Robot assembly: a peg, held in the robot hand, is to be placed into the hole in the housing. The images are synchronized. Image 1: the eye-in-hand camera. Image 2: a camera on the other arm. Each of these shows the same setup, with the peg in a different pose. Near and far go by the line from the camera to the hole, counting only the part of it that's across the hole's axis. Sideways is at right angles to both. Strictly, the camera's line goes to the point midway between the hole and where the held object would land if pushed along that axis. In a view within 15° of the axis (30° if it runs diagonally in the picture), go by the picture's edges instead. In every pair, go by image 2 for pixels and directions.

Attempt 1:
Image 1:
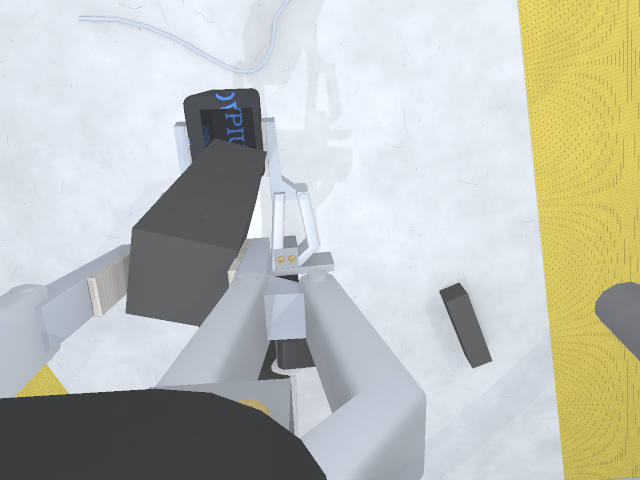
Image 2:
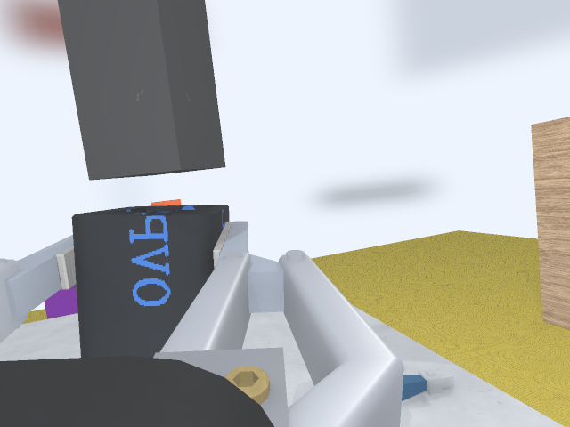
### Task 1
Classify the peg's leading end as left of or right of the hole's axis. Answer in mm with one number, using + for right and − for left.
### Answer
-2.1
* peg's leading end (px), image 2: (163, 173)

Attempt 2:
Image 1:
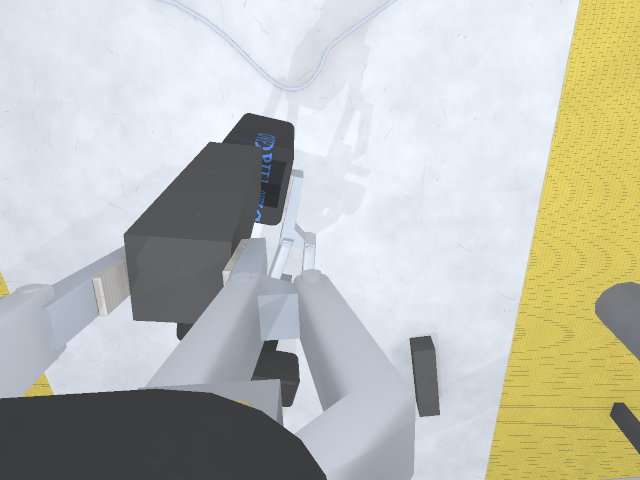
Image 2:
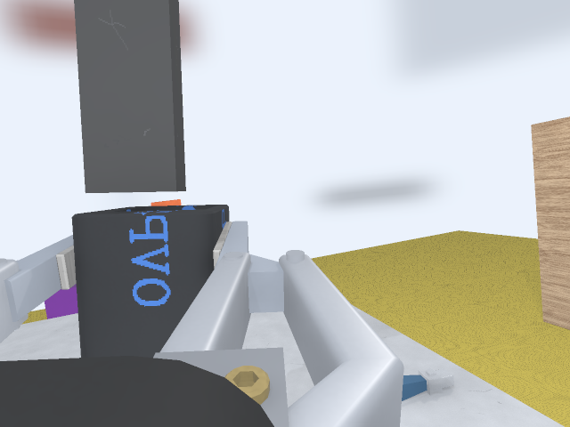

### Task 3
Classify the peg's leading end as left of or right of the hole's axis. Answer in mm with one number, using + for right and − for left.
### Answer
-10.0
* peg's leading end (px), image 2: (142, 192)

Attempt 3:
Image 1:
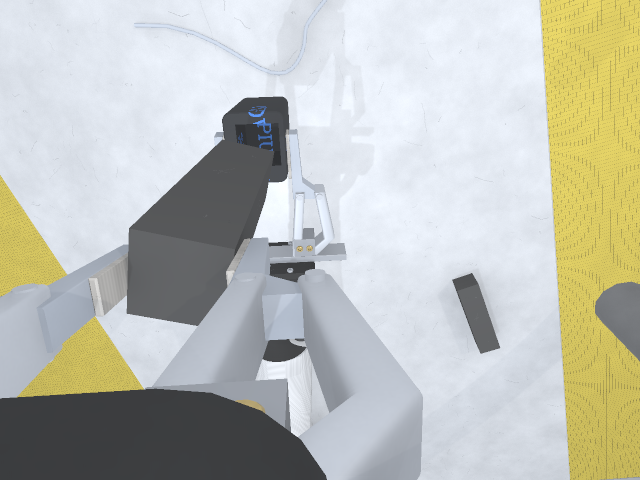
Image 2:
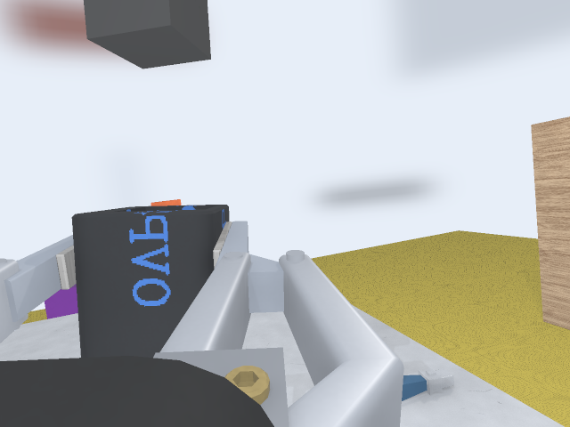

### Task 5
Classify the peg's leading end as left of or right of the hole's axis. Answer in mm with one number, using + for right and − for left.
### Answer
-3.4
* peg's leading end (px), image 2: (154, 50)
